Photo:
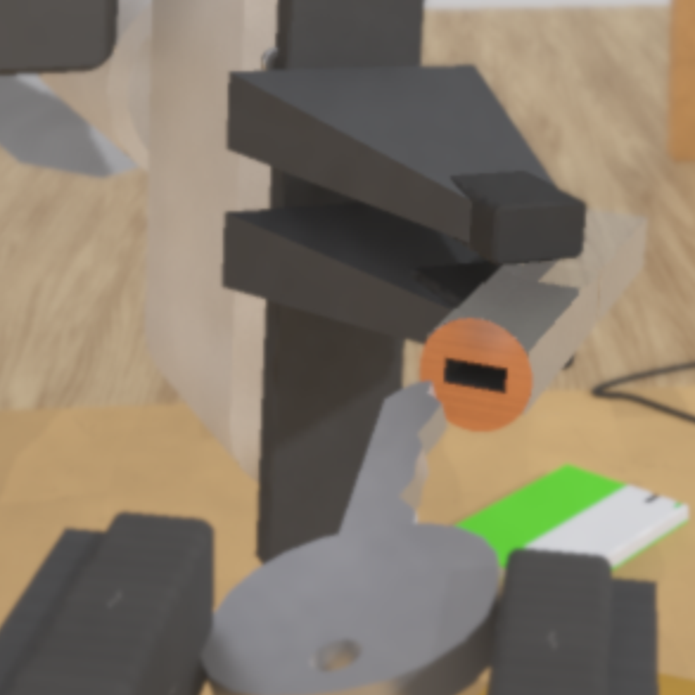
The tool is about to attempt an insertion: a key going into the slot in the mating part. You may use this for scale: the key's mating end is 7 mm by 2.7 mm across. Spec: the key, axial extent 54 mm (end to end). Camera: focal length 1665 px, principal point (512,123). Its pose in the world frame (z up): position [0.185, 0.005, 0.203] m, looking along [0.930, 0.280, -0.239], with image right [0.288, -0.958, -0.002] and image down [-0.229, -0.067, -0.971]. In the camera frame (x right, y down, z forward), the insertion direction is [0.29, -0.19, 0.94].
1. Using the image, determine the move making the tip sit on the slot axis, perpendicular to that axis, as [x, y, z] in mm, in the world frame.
[0.0, -2.4, -1.1]
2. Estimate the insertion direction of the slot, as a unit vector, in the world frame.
[1.00, 0.00, -0.04]
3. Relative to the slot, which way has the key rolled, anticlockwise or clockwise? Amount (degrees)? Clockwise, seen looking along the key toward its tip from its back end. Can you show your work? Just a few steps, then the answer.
Across its tip, its midline runs from (415,395) to (434,391)
Matched to the slot, that would run from (414,392) to (434,394)
So it's rolled about 15° anticlockwise
Answer: Anticlockwise, 15°
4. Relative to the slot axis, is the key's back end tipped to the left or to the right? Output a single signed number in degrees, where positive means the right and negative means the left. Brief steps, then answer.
Tip at (424,393)
30 mm back along its center line: (381,541)
If it were straight, that would be at (308,510)
The difference has a component of 69.7 px to the right
At about 10.82 px/mm, that's 69.7 / 10.82 = 6.4 mm
Its back end leans asin(6.4 / 30) = 12° that way, so its tip points to the left
Answer: +12
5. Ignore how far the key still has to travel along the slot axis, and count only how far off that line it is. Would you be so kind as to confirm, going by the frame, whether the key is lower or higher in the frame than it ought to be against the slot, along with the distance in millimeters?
Higher, 1.1 mm
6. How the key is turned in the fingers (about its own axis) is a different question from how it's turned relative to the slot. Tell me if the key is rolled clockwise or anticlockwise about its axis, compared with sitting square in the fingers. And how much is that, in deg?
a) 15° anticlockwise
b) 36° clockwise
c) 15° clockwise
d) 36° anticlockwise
a
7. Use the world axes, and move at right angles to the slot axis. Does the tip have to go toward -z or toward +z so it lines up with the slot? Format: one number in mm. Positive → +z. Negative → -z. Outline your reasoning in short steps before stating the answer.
Move to the right ≈ 2.4 mm, along [0.00, -1.00, 0.01]
Move toward the bottom of the picture ≈ 1.1 mm, along [-0.04, -0.01, -1.00]
z: 2.4 × 0.01 + 1.1 × -1.0 = -1.1 mm
Answer: -1.1
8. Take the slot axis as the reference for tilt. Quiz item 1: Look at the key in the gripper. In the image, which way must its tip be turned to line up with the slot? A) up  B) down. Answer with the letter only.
B
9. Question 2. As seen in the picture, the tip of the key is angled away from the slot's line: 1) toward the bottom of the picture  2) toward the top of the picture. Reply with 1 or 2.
2
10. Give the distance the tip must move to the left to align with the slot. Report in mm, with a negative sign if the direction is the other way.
-2.4
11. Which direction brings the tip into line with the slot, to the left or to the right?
Right
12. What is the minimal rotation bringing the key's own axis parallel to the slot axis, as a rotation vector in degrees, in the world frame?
[-1, 4, -12]
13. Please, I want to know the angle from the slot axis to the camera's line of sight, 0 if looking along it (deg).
27°
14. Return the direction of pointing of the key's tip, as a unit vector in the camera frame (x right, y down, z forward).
[0.07, -0.27, 0.96]
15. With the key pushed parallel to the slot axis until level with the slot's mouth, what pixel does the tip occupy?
(454,363)
